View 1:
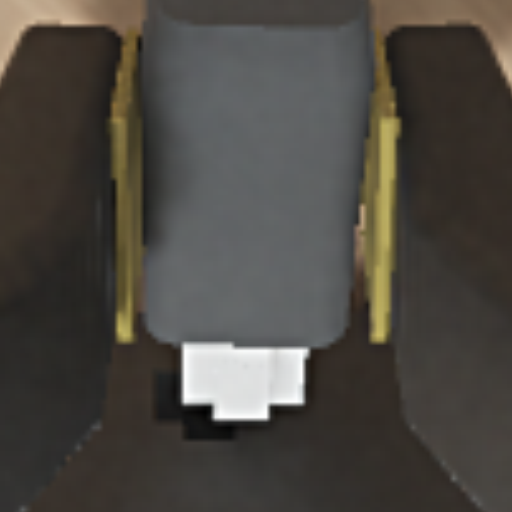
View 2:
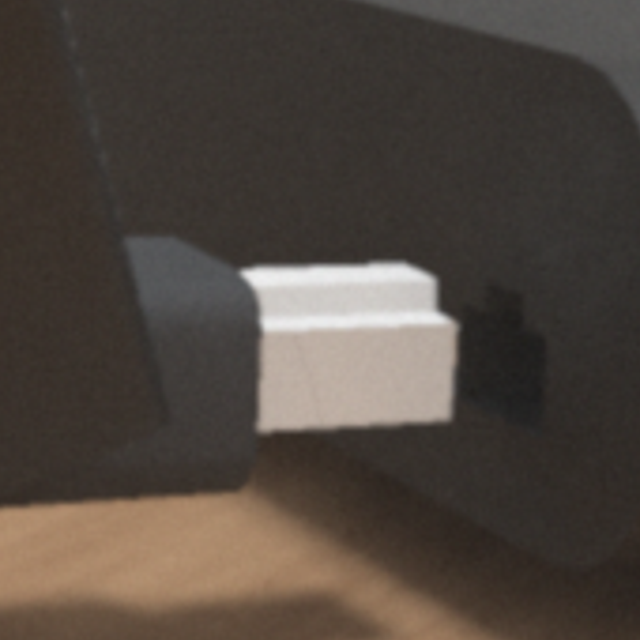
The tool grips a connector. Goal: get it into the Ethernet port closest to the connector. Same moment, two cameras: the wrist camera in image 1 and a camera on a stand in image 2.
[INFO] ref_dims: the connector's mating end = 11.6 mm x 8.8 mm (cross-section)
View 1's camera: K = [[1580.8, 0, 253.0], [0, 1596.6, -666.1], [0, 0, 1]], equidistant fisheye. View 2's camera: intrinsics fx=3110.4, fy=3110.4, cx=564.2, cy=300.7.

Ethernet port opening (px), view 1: [210, 396]
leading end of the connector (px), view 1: [241, 378]
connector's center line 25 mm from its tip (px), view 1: [249, 225]
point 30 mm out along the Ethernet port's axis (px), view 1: [204, 212]
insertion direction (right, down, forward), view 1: [0.00, 0.96, 0.29]
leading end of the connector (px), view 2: [419, 351]
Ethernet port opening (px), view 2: [501, 369]
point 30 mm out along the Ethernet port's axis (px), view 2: [81, 402]
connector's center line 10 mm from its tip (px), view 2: [281, 358]
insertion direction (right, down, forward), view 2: [0.87, -0.06, 0.49]
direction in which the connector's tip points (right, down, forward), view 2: [0.89, -0.04, 0.46]
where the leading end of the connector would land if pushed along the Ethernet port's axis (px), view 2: [480, 347]
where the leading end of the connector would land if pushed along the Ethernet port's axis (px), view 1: [241, 403]
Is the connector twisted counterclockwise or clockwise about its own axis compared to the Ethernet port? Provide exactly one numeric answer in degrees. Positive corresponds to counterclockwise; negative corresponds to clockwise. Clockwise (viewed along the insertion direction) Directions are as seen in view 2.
0
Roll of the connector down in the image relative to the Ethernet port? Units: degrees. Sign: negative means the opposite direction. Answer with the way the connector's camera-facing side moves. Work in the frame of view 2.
0
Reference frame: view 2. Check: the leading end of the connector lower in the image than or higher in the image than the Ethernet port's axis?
higher
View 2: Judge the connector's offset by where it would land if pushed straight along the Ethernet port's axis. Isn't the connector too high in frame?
Yes
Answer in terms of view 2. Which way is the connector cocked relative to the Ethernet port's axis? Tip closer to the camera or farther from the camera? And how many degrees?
2 degrees closer
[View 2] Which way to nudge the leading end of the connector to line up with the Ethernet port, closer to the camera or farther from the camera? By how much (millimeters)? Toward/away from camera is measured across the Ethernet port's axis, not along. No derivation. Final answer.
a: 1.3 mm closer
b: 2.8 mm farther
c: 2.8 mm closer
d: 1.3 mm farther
c
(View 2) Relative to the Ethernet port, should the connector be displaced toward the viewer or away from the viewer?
Toward the viewer
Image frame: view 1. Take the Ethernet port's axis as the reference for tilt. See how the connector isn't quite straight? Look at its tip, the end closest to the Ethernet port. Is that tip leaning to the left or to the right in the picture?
Left
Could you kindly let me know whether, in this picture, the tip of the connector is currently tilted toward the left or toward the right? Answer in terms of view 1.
The tip is tilted toward the left.
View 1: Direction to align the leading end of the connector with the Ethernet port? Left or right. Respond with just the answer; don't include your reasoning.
left
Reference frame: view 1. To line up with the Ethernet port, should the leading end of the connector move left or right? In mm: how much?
3.1 mm left
